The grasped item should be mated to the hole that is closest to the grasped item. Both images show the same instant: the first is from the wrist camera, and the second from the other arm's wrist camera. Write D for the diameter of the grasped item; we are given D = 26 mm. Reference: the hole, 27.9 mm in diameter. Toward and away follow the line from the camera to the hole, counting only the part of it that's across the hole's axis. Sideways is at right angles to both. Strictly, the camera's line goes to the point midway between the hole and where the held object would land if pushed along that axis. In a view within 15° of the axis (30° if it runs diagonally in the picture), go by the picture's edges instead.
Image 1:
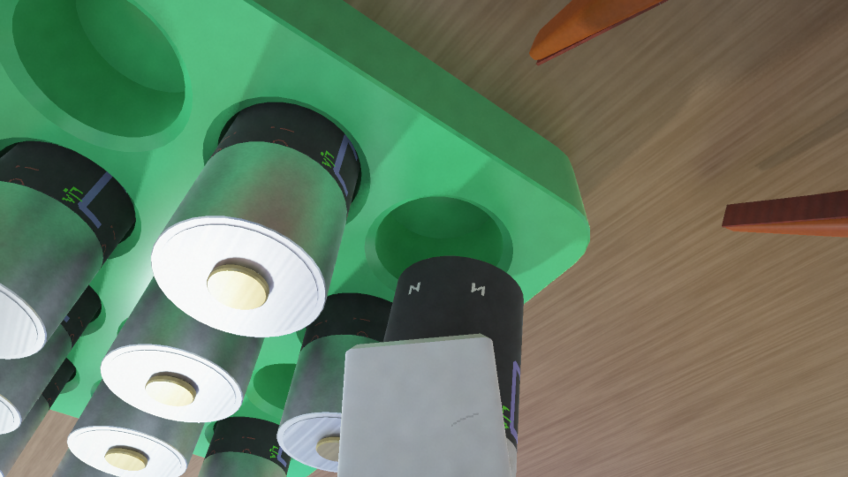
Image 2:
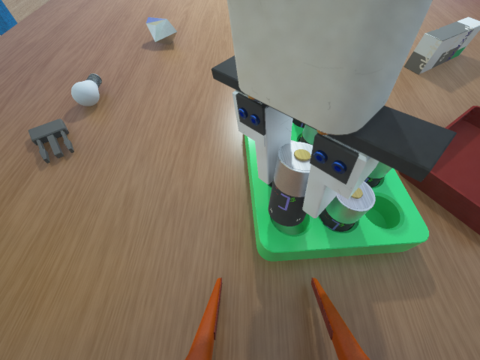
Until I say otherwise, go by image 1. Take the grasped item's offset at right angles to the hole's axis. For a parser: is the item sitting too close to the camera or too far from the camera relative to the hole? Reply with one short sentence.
It is too far from the camera.
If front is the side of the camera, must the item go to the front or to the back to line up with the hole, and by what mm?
To the front, 3 mm.
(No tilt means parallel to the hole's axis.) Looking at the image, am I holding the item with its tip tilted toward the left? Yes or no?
No
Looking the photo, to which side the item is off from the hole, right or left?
Right
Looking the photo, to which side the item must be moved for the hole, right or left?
Left
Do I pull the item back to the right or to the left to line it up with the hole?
left
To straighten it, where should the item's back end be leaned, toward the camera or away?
It should be leaned toward the camera.
